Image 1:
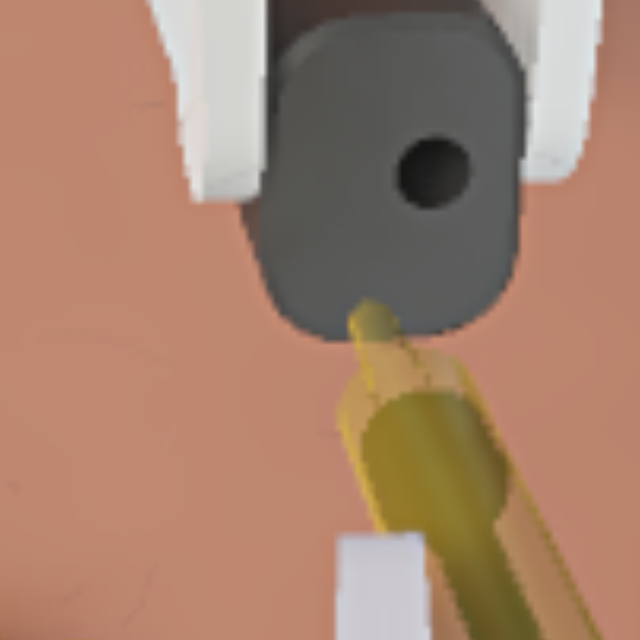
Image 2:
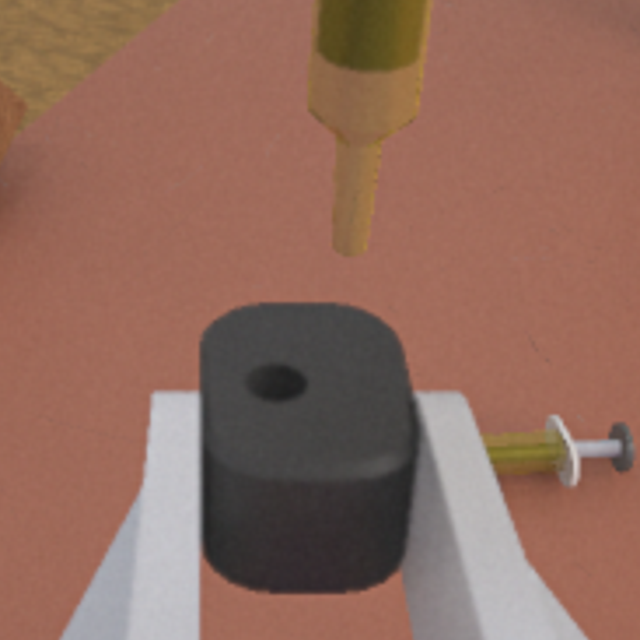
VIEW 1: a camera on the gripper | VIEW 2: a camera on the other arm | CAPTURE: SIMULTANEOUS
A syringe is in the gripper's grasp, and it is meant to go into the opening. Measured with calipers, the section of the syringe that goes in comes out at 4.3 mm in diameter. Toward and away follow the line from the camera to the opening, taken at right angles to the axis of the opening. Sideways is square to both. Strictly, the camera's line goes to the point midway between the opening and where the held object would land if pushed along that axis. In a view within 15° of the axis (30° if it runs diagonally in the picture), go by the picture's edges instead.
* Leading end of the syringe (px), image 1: (371, 321)
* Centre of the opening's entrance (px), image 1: (433, 173)
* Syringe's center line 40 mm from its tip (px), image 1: (488, 595)
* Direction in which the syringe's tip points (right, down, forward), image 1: [-0.14, -0.45, 0.88]
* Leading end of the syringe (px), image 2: (348, 246)
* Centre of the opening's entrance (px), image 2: (276, 382)
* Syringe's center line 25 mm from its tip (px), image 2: (372, 4)
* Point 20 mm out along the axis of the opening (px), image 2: (284, 206)
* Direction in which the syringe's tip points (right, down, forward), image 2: [-0.01, 0.80, 0.60]
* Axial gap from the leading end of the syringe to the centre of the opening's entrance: 11.5 mm
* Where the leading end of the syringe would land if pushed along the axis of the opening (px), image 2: (341, 341)
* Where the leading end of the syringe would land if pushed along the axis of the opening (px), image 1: (344, 257)
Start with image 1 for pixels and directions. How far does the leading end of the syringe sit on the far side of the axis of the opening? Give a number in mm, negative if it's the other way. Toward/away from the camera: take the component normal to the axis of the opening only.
3.3
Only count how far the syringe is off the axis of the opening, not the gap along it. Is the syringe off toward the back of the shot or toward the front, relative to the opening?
Toward the back
